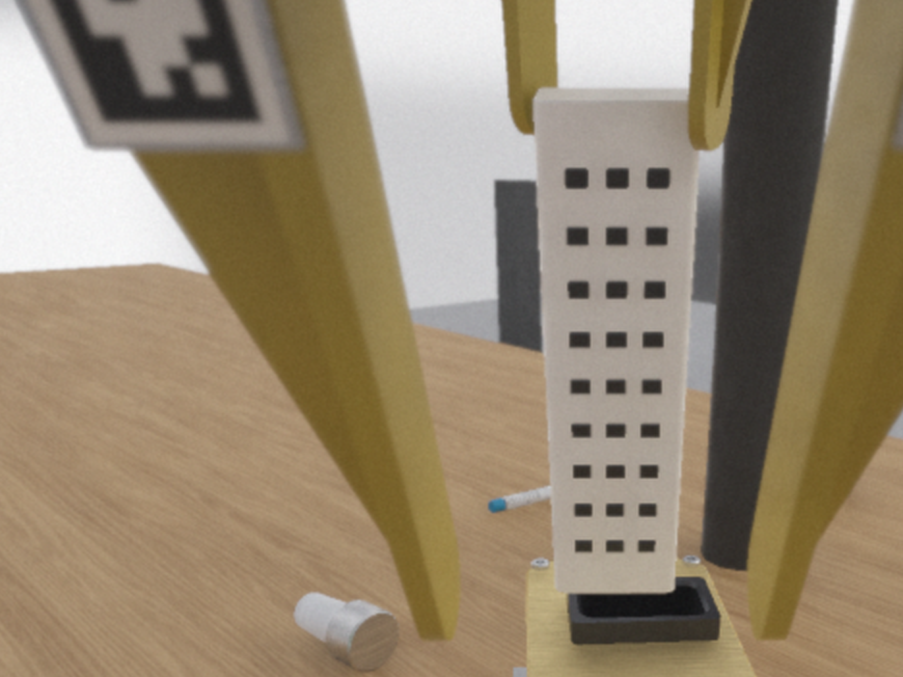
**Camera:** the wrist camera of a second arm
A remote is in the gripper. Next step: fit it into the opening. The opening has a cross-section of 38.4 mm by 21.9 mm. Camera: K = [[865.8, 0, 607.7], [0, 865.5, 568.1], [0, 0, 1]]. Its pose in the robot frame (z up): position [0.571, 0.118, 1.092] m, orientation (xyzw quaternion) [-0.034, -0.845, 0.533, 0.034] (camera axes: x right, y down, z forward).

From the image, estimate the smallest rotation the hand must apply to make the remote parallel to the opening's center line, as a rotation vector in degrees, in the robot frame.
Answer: [11, -2, 0]

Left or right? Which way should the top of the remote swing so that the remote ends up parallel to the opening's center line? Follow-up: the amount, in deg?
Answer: right, 0.7°

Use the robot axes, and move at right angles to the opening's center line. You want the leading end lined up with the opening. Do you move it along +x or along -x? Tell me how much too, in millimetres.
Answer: -x, 9.7 mm

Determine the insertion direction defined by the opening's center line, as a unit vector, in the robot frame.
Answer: [0.00, 0.00, -1.00]

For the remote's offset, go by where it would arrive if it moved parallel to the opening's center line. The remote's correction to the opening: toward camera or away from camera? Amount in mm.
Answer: Away from camera, 9.8 mm.

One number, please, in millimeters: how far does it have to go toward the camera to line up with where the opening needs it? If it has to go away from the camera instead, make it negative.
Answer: -9.8 mm

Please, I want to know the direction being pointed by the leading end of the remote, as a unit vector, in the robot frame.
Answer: [-0.04, -0.19, -0.98]

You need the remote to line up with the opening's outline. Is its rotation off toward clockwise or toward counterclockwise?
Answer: It's off toward clockwise.

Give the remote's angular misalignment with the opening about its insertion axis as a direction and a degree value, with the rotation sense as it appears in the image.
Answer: clockwise 5.1 deg

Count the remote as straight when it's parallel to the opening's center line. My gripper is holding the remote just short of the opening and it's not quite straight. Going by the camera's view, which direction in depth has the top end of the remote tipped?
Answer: Toward the camera

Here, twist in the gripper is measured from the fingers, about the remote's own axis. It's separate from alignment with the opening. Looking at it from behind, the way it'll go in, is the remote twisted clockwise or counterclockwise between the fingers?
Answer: counterclockwise

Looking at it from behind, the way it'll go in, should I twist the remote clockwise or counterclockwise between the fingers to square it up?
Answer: clockwise

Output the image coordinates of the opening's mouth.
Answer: [641, 598]

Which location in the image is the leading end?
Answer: [614, 574]

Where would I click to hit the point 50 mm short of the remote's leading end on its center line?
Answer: [615, 424]

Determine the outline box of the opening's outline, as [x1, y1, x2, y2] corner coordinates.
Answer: [578, 581, 707, 616]

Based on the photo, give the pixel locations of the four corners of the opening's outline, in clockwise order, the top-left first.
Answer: [578, 584], [694, 581], [707, 613], [583, 616]

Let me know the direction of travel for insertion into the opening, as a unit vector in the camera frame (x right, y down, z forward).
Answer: [-0.02, 0.90, 0.43]

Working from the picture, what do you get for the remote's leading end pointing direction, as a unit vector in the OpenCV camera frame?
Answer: [0.00, 0.80, 0.59]

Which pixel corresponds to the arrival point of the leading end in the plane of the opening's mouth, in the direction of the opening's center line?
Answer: [613, 612]
